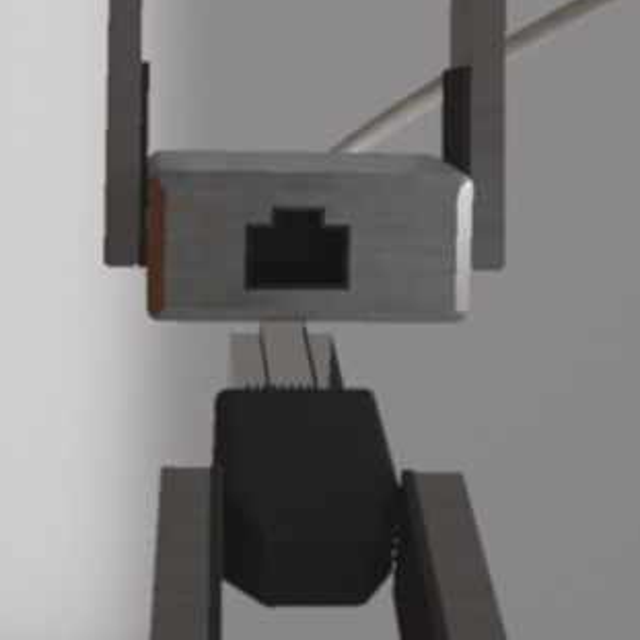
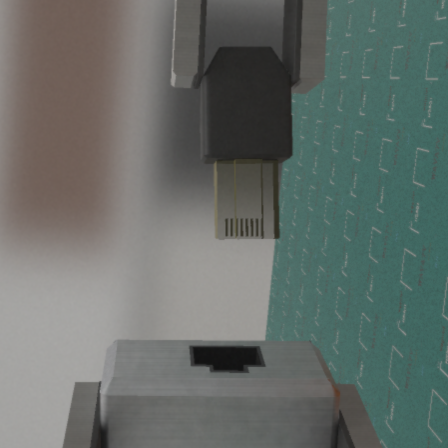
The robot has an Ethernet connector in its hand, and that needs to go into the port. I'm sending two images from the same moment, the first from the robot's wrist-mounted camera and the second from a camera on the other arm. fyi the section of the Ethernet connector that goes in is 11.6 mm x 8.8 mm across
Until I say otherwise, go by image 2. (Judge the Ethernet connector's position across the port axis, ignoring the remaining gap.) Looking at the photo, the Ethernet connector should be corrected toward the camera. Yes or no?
Yes
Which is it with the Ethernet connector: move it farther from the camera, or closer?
Move it closer to the camera, 7.9 mm.
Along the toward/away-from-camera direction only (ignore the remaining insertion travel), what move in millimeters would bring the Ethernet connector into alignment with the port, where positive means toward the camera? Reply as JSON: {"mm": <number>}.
{"mm": 7.9}
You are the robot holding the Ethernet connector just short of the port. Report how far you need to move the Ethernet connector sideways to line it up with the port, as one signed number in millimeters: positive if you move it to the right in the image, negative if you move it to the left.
-3.2 mm
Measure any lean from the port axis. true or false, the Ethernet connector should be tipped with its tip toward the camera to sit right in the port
false
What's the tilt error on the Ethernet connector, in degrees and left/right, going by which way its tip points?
2° right
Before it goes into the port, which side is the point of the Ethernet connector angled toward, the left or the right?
It's angled toward the right.
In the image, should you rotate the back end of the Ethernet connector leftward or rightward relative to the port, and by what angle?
Rightward, 2°
